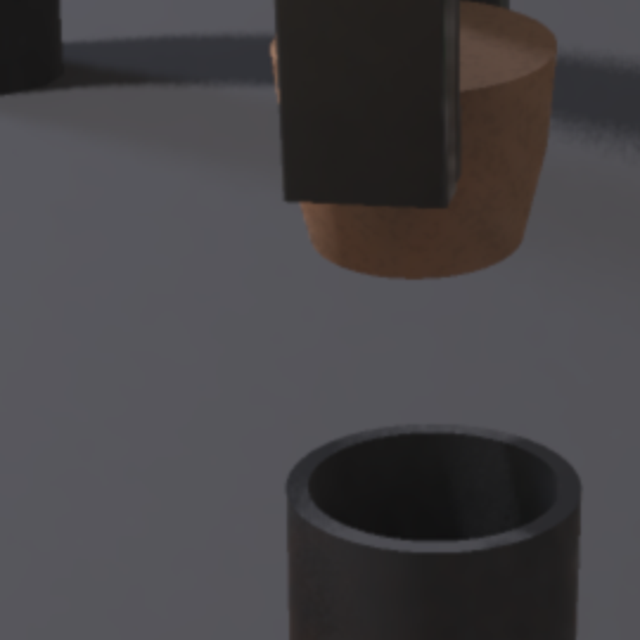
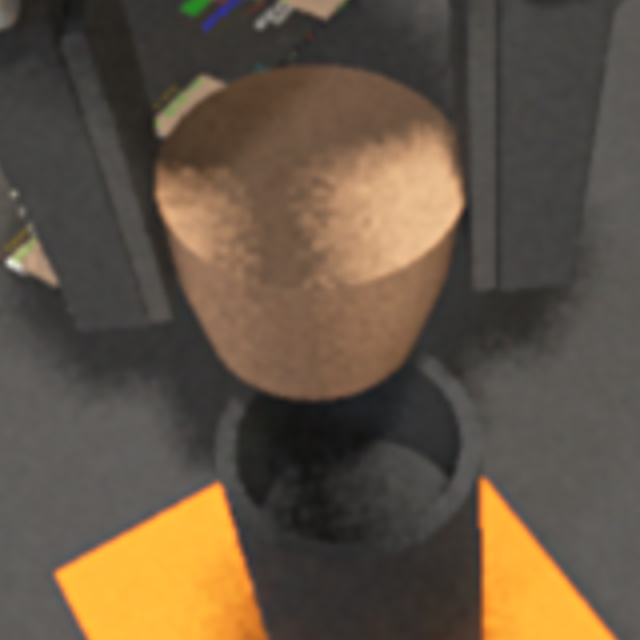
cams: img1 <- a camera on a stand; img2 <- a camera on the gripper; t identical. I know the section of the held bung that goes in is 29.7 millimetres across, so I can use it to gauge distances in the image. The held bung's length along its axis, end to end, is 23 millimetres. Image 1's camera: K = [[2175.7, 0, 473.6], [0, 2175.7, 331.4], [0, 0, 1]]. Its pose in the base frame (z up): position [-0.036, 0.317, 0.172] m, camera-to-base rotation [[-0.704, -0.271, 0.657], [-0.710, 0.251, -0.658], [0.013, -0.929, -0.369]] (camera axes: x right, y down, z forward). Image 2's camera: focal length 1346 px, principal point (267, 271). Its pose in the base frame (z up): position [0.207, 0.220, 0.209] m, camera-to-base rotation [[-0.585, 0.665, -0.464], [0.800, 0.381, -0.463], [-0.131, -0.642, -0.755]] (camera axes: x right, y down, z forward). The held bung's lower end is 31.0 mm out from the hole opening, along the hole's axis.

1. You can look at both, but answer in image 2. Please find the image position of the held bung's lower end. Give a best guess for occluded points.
(313, 310)
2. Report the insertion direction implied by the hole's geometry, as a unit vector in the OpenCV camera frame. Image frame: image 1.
[-0.01, 0.93, 0.37]
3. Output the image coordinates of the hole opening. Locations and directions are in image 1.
(434, 484)
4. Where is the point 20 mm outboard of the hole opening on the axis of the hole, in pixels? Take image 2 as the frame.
(332, 351)
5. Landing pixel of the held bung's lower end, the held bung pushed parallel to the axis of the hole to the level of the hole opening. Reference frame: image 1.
(416, 478)
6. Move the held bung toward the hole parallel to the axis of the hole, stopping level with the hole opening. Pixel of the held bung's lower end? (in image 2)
(338, 457)
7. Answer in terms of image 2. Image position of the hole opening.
(346, 441)
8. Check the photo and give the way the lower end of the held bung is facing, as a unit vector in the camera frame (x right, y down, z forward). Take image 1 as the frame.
[0.00, 0.89, 0.45]
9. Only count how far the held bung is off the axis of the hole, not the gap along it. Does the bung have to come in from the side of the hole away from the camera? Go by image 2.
No
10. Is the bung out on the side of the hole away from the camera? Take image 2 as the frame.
No
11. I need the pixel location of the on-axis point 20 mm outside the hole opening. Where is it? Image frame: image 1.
(435, 328)
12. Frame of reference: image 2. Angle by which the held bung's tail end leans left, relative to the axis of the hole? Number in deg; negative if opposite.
-5
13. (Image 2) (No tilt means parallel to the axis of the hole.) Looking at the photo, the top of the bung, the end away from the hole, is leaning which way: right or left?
right
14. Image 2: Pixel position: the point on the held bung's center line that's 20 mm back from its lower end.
(311, 188)
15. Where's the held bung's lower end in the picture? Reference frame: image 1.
(417, 233)
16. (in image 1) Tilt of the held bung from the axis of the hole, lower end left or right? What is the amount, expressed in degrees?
right, 1°
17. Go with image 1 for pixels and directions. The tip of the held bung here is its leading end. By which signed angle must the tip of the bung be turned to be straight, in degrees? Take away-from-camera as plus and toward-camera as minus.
-5°
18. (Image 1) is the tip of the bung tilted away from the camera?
yes
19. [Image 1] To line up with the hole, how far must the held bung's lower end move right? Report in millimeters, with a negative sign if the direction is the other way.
2.1
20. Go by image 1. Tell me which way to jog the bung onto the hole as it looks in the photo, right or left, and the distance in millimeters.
Right, 2.1 millimeters
